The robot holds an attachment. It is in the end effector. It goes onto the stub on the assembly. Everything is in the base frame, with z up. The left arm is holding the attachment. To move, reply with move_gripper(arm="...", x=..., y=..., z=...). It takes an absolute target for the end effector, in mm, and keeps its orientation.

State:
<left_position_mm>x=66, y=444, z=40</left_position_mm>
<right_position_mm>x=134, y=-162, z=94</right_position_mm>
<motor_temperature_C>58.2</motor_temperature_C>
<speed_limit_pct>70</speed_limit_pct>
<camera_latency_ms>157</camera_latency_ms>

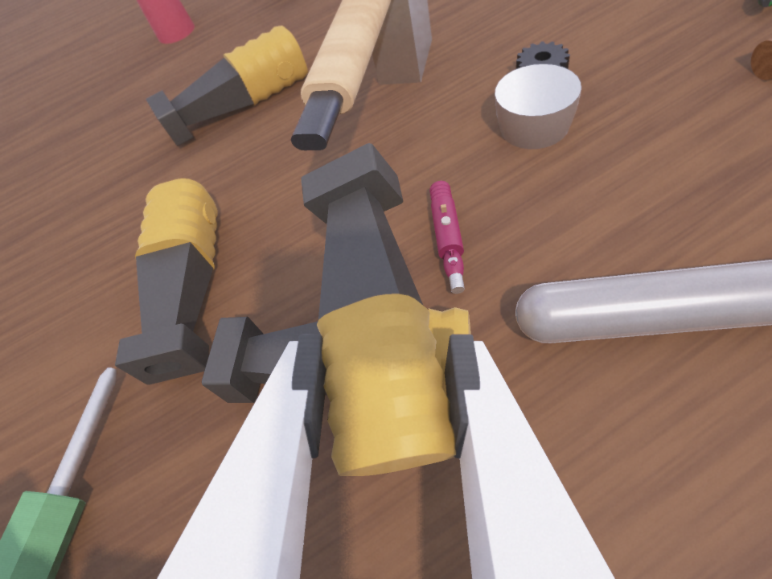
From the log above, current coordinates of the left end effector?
x=66, y=444, z=40

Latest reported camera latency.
157 ms

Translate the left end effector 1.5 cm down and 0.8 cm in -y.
move_gripper(arm="left", x=66, y=436, z=25)
